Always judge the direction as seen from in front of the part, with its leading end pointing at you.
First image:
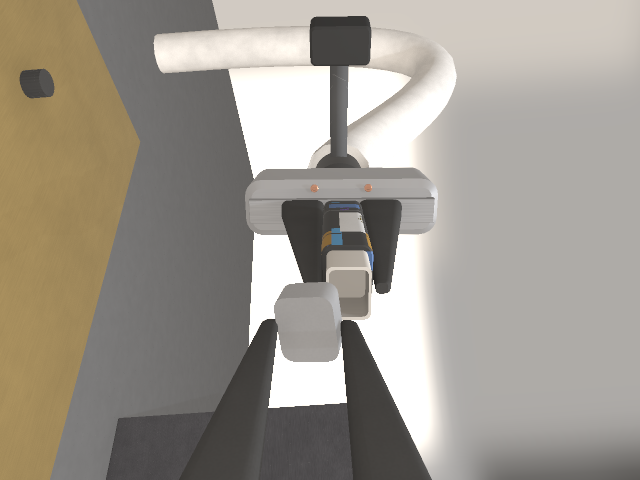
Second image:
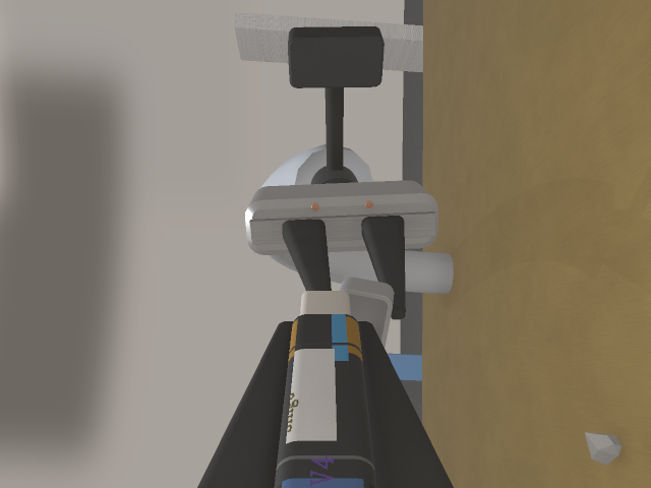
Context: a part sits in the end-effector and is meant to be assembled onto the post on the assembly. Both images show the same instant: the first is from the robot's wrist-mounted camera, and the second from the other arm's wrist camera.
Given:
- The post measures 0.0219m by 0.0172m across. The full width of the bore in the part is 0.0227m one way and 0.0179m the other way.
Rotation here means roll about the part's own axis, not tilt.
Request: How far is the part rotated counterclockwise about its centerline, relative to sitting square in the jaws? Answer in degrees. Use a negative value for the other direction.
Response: -9
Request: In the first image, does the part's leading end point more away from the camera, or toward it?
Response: Away
